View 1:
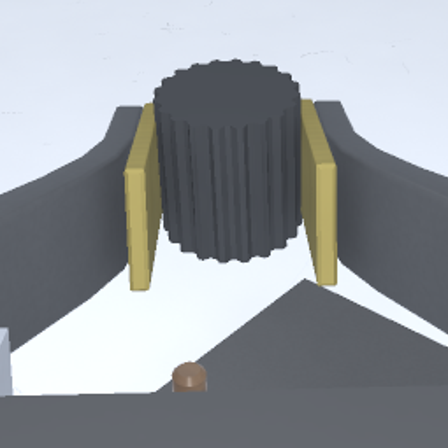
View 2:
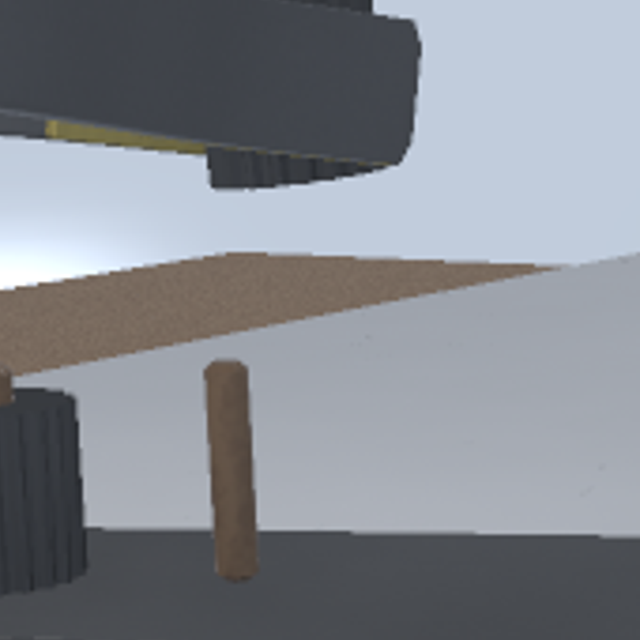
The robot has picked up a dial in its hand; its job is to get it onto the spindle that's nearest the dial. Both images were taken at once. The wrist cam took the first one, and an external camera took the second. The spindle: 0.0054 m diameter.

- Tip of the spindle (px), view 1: [188, 369]
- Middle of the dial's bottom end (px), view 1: [232, 219]
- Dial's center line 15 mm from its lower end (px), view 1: [228, 135]
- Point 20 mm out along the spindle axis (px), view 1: [183, 260]
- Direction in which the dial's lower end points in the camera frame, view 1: [0.05, 0.91, 0.41]
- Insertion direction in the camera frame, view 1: [0.03, 0.94, 0.35]
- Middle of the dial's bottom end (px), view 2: [300, 176]
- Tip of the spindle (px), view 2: [225, 361]
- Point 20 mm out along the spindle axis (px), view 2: [215, 198]
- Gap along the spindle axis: 22.1 mm
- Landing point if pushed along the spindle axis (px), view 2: [309, 360]
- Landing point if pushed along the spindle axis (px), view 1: [235, 336]

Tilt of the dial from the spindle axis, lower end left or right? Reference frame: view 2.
Right

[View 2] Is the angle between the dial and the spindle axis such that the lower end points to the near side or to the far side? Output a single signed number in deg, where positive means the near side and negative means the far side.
-1

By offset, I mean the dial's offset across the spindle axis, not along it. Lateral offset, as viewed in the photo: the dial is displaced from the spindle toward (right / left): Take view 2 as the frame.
Right

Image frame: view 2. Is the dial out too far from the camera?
No

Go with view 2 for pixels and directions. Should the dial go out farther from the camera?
Yes

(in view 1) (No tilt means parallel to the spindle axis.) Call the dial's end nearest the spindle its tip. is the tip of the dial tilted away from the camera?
yes

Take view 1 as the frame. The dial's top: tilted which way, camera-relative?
Toward the camera.
